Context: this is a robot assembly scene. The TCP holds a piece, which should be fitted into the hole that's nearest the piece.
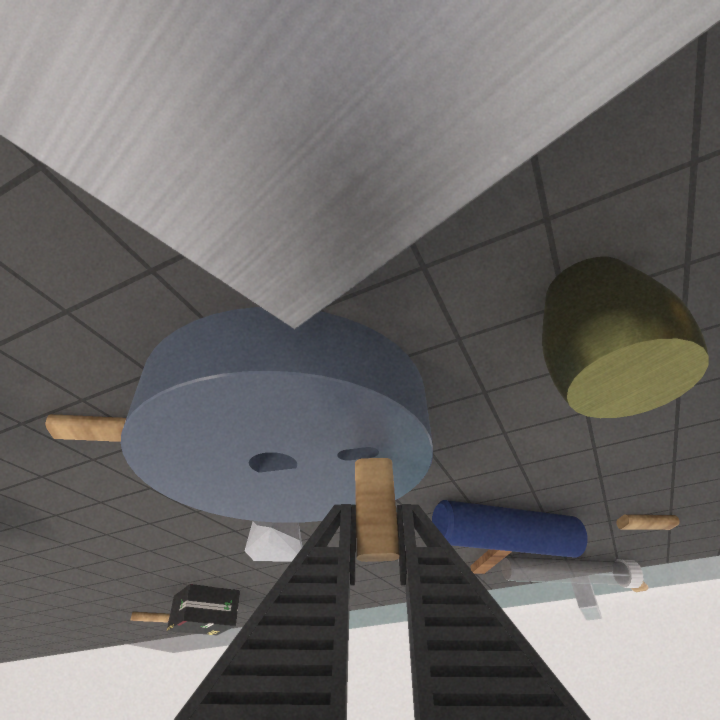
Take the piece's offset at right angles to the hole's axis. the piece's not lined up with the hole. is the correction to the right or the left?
to the left
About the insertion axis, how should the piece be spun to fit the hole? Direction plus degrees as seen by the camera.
CCW 9.5°
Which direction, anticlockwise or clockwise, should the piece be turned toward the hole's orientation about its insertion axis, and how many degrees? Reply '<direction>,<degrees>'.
anticlockwise,9.5
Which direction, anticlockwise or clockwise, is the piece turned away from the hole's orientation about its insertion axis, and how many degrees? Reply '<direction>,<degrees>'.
clockwise,9.5
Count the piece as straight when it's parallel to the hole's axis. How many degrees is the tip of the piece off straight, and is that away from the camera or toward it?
3.8°, away from the camera
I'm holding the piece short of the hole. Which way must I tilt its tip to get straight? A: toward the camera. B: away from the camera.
A
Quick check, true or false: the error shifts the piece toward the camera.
False
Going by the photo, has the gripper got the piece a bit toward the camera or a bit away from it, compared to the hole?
A bit away from the camera, 1.0 mm.
